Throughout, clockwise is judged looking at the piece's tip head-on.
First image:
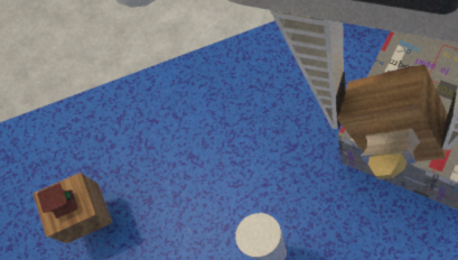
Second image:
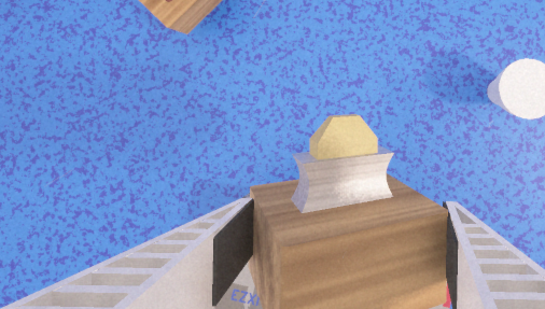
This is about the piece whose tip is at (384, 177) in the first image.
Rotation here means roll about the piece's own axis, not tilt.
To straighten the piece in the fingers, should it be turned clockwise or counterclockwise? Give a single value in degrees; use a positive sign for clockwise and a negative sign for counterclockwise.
29
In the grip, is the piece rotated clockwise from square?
No
